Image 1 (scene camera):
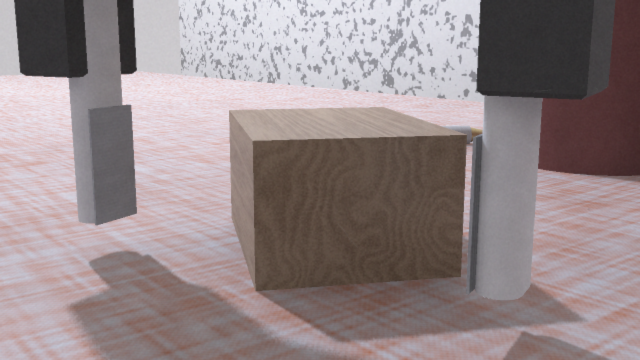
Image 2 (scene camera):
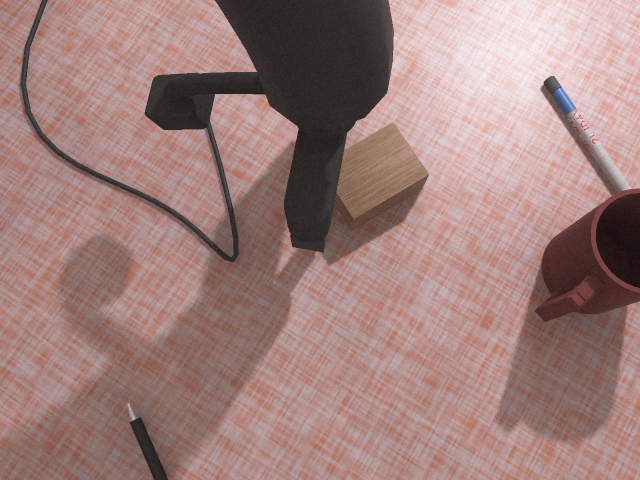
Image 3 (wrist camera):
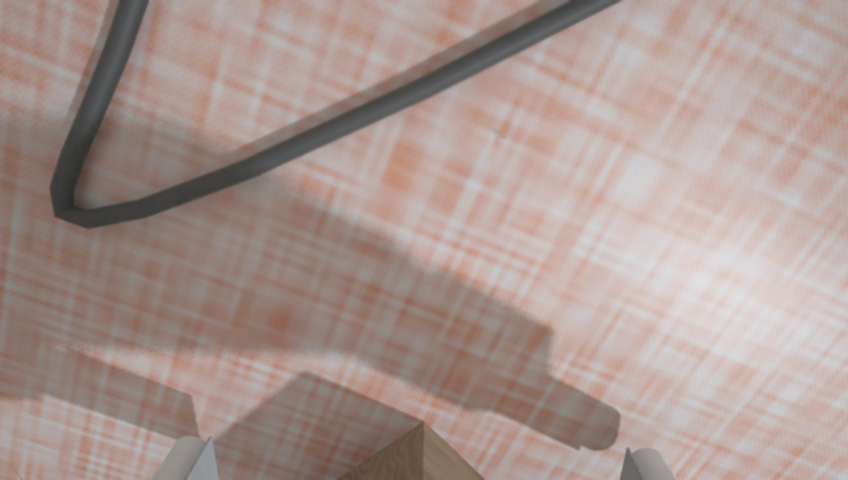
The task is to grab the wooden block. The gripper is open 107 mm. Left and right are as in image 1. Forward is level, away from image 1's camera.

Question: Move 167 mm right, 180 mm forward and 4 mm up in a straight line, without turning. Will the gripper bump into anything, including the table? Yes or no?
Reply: Yes
